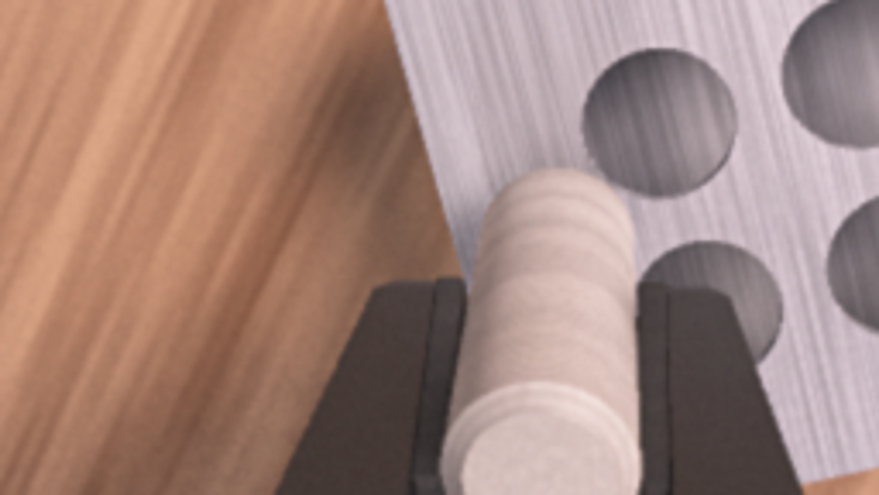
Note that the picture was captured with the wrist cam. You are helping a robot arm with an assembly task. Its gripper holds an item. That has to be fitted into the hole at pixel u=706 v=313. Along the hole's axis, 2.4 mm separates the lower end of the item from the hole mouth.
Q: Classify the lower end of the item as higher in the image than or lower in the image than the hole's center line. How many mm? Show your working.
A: Leading end at [556, 232], hole at [706, 313]
Gap along the axis ≈ 2.4 mm
Pushed straight in, it lands at [557, 225]
Its miss has a component of 84.5 px up in the image
Scale that way ≈ 13.02 px/mm
Offset = 84.5 / 13.02 = 6.5 mm
Answer: 6.5 mm higher
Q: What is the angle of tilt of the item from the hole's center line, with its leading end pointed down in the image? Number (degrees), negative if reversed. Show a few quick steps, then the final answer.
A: Leading end at [556, 232]
30 mm back along its center line: [543, 429]
If it were straight, that would be at [545, 358]
The difference has a component of 72.9 px down in the image
At about 16.47 px/mm, that's 72.9 / 16.47 = 4.4 mm
Its tail end leans asin(4.4 / 30) = 8° that way, so its leading end points up in the image
Answer: -8
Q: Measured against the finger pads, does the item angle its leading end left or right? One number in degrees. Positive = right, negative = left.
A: 0
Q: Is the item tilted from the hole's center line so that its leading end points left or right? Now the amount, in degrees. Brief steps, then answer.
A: Leading end at [556, 232]
30 mm back along its center line: [543, 429]
If it were straight, that would be at [545, 358]
The difference has a component of 1.1 px left
At about 17.41 px/mm, that's 1.1 / 17.41 = 0.1 mm
Its tail end leans asin(0.1 / 30) = 0° that way
Answer: 0 degrees
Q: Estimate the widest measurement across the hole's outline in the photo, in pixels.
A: 153
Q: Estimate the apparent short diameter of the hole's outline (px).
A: 144
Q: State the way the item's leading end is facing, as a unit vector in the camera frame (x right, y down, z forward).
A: [0.10, -0.41, 0.91]
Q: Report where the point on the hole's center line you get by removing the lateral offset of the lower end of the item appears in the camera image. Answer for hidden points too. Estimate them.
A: [708, 322]
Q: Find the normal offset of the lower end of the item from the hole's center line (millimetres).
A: 13.0
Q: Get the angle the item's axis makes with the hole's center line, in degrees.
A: 8
